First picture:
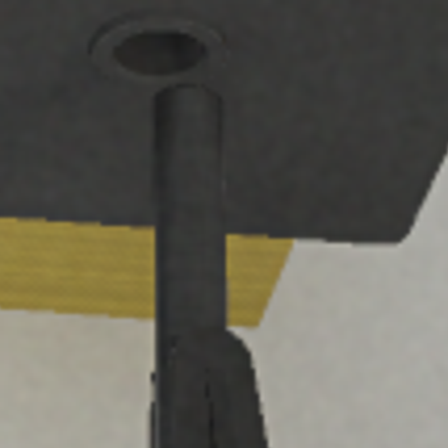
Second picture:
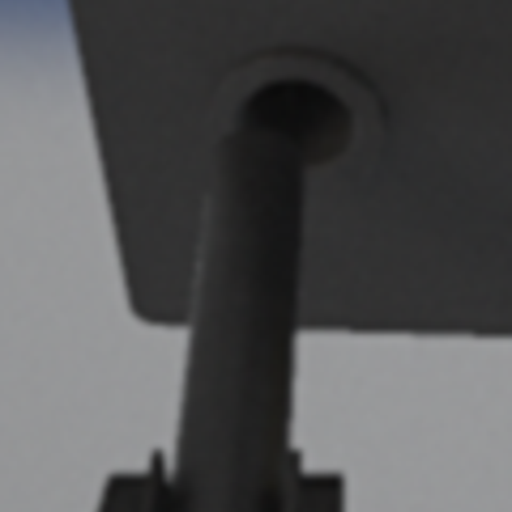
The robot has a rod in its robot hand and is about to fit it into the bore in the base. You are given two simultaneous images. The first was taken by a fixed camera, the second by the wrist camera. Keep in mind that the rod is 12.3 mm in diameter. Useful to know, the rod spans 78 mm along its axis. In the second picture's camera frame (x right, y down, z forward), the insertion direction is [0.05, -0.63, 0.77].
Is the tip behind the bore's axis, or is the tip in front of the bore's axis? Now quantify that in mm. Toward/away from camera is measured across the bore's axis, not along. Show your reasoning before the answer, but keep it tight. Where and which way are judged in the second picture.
The second picture: tip at (258, 159), bore at (297, 128)
The first picture: tip at (188, 98), bore at (159, 57)
Let g be the gap along the axis, d the offset away from the second picture's camera, and s the offset to the right in the second picture
s ≈ -4.2 mm
In the second picture it looks 4.9 mm out along the axis: 0.65 g + 0.76 d + 0.01 s = 4.9
In the first picture it looks 7.7 mm out along the axis: 0.84 g - 0.24 d + 0.49 s = 7.7
Solving: g = 10.8 mm, d = -2.8 mm
=> In front, 2.8 mm

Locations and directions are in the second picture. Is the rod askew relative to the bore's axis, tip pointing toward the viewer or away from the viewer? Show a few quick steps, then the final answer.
If it were straight, the rod would be seen about 42° from end-on
It's seen about 44° from end-on
Its rear end leans 44 - 42 = 2° away from the viewer, so its tip points toward the viewer
=> Toward

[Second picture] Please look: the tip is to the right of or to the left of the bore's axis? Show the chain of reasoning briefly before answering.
Tip at (258, 159), bore at (297, 128)
Gap along the axis ≈ 10.8 mm
Pushed straight in, it lands at (270, 107)
Its miss has a component of 31.2 px to the left
Scale that way ≈ 7.4 px/mm
Offset = 31.2 / 7.4 = 4.2 mm
=> Left

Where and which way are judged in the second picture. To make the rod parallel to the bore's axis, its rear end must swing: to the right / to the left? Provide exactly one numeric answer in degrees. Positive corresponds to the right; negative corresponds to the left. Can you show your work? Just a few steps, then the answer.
Tip at (258, 159)
30 mm back along its center line: (242, 343)
If it were straight, that would be at (220, 332)
The difference has a component of 23.8 px to the right
At about 8.92 px/mm, that's 23.8 / 8.92 = 2.7 mm
Its rear end leans asin(2.7 / 30) = 5° that way, so its tip points to the left
=> -5
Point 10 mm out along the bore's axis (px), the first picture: (164, 103)
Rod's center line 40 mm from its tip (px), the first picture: (190, 303)
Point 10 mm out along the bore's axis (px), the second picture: (288, 176)
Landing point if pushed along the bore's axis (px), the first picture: (182, 48)
